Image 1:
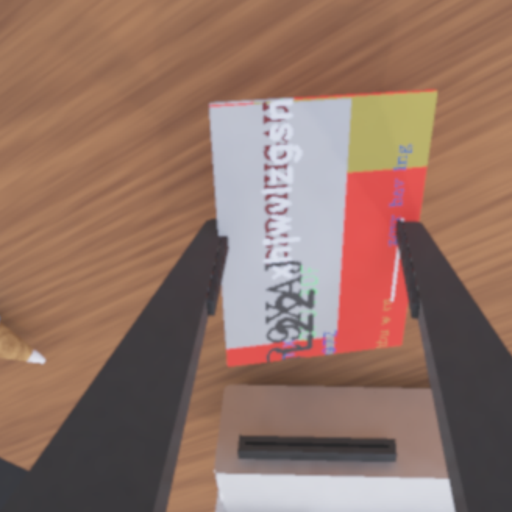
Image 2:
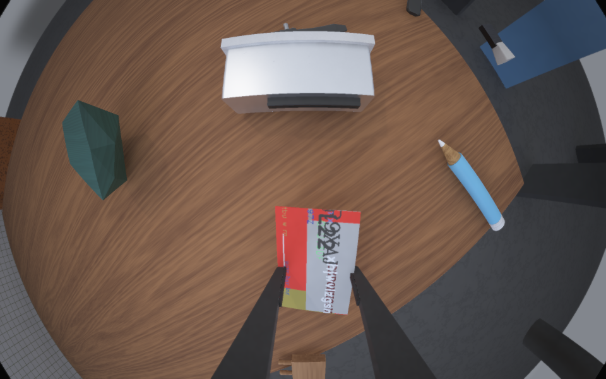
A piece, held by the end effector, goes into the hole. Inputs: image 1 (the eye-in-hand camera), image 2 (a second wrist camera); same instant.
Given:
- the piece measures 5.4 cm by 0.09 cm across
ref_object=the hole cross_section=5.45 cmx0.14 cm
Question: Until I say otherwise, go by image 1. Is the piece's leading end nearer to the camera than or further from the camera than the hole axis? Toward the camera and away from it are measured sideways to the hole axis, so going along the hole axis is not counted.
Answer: nearer
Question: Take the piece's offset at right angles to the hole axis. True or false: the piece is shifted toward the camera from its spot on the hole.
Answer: True
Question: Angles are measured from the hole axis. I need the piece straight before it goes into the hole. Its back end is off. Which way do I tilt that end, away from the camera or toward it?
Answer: Toward the camera.
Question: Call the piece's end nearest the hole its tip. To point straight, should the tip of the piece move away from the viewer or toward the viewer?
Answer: away
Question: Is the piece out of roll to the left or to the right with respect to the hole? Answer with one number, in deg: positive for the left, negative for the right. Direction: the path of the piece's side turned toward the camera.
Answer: -11.4
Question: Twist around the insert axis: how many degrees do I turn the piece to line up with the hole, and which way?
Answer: 11.4°, clockwise
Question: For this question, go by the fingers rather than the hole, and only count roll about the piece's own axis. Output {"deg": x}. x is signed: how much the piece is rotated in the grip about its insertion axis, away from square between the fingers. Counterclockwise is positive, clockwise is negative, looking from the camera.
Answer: {"deg": 11.1}
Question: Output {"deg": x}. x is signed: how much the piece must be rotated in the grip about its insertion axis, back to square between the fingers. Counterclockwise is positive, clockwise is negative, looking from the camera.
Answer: {"deg": -11.1}
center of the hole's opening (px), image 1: (317, 444)
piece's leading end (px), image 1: (316, 355)
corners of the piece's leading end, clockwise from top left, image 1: (232, 364), (396, 344), (397, 346), (232, 366)
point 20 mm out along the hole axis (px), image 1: (317, 418)
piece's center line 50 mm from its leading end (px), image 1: (321, 222)
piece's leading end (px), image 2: (316, 209)
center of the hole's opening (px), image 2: (314, 106)
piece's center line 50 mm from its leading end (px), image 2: (314, 275)
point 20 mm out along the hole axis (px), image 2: (314, 136)
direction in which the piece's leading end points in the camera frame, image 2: [0.01, -0.97, -0.22]
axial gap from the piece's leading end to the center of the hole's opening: 65.6 mm
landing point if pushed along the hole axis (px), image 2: (315, 104)
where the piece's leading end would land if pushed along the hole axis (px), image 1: (314, 453)
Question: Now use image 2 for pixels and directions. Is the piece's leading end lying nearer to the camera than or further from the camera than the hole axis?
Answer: nearer
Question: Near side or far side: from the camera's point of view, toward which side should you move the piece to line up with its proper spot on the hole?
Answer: Far side
